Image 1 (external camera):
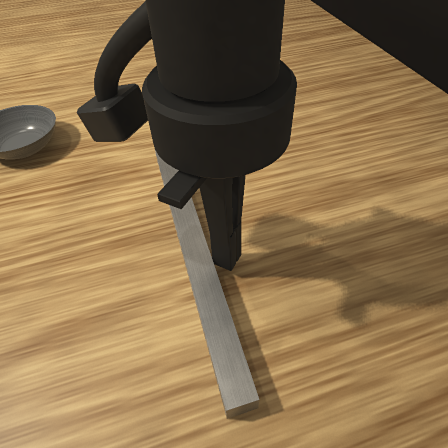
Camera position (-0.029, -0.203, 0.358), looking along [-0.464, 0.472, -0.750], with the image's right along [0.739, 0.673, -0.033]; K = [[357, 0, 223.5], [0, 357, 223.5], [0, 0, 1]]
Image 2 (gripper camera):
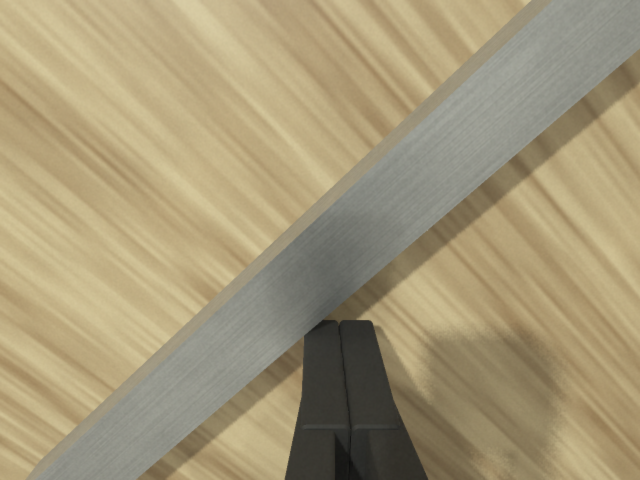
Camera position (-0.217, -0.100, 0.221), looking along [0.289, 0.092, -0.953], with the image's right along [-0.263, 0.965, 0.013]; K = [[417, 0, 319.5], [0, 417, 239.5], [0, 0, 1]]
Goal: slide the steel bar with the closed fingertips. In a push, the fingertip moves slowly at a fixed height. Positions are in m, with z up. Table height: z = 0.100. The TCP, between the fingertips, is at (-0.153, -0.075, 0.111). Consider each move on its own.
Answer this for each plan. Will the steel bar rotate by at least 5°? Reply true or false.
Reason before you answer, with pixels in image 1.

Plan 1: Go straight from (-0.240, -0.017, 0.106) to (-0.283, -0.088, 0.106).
Center of mass: (193, 245)
Path: (202, 183) to (123, 200)
Looking along the push, its line passes 0.081 m right of the center of mass.
Pushing on the right turns it counterclockwise.
Answer: true

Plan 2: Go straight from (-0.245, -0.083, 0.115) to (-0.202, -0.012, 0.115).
Center of mass: (193, 245)
Path: (148, 209) to (232, 190)
Looking along the push, its line passes 0.051 m left of the center of mass.
Pushing on the left turns it clockwise.
Answer: true

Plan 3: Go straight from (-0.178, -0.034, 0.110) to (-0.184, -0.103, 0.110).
Center of mass: (193, 245)
Path: (236, 218) to (177, 260)
Looking along the push, its line passes 0.003 m left of the center of mass.
That leaves almost no lever to turn it.
Answer: false

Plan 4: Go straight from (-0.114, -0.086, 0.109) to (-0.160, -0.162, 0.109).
Center of mass: (193, 245)
Path: (253, 295) to (141, 327)
Looking along the push, its line passes 0.063 m left of the center of mass.
Pushing on the left turns it clockwise.
Answer: true

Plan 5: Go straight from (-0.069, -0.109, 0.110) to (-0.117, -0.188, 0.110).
Center of mass: (193, 245)
Path: (283, 353) to (151, 395)
Looking along the push, its line passes 0.113 m left of the center of mass.
Pushing on the left turns it clockwise.
Answer: true

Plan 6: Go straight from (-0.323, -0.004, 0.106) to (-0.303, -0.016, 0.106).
Center of mass: (193, 245)
Path: (160, 146) to (163, 158)
Looking along the push, its line passes 0.003 m right of the center of mass.
That leaves almost no lever to turn it.
Answer: false
